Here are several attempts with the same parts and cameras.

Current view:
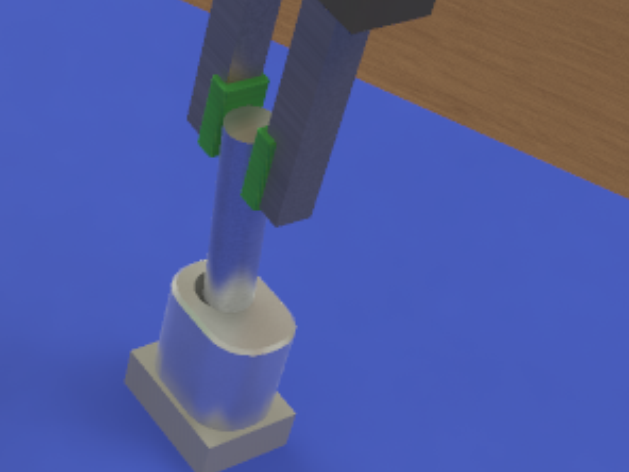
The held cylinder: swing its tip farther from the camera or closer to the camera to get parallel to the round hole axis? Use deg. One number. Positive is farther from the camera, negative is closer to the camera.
-4.4

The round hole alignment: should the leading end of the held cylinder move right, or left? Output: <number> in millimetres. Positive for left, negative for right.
+1.9

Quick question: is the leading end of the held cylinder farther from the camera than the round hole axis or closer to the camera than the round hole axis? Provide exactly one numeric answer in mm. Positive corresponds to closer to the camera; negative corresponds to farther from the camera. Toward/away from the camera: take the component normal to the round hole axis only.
+2.1

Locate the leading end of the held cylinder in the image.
(228, 293)

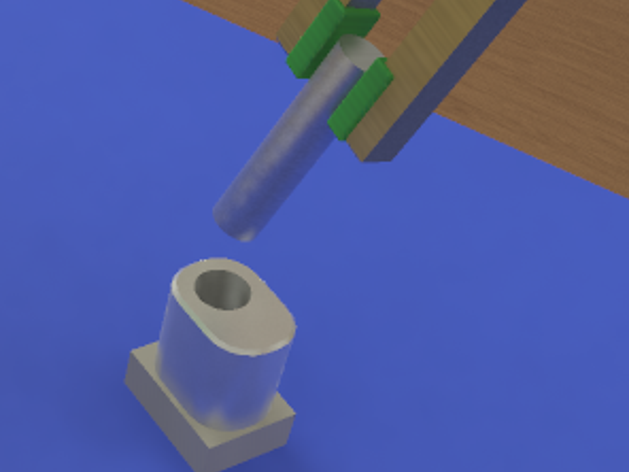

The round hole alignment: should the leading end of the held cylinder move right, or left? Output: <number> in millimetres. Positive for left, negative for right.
-1.4

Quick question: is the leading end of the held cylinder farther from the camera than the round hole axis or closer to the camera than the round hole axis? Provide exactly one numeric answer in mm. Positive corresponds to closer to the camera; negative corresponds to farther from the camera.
-3.1

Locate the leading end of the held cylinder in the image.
(235, 221)

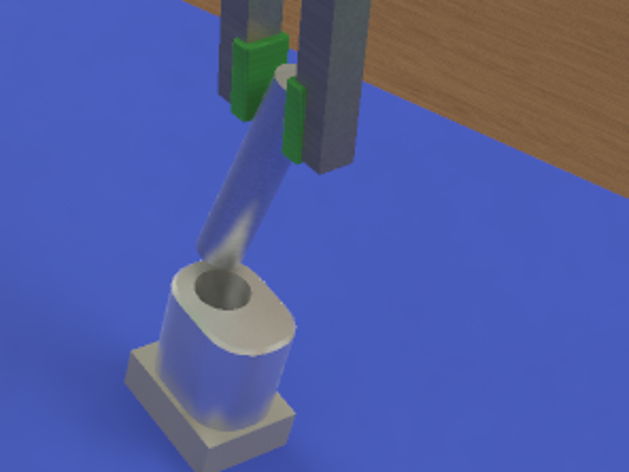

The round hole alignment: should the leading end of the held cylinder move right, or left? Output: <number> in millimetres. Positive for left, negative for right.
-3.7

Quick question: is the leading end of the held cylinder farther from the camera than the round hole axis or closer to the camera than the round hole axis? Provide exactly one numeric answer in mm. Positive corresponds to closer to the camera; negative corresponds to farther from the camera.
-11.8

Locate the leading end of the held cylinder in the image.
(219, 250)

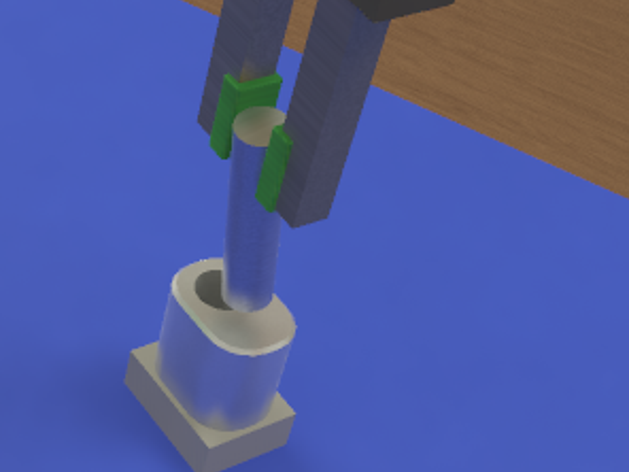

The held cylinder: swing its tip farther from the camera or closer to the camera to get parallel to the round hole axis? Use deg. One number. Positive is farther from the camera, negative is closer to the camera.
-7.5

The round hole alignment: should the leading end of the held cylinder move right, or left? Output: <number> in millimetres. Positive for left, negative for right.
+6.8

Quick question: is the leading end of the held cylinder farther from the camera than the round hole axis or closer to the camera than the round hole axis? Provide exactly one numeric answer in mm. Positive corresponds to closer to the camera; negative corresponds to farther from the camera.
+7.1

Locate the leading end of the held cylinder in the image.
(247, 292)

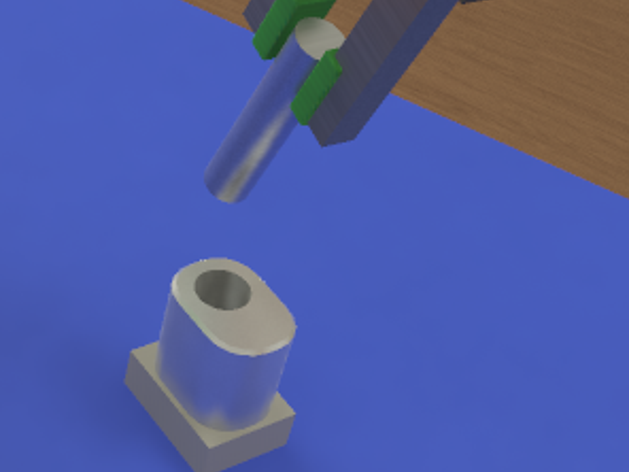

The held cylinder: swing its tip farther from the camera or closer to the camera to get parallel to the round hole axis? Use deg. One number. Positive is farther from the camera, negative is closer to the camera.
-9.9

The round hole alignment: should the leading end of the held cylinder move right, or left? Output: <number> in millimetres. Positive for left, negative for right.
-6.5

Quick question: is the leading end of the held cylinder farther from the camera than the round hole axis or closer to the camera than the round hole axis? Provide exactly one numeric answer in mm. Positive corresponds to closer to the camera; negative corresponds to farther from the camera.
-25.8

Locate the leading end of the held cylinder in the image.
(226, 182)
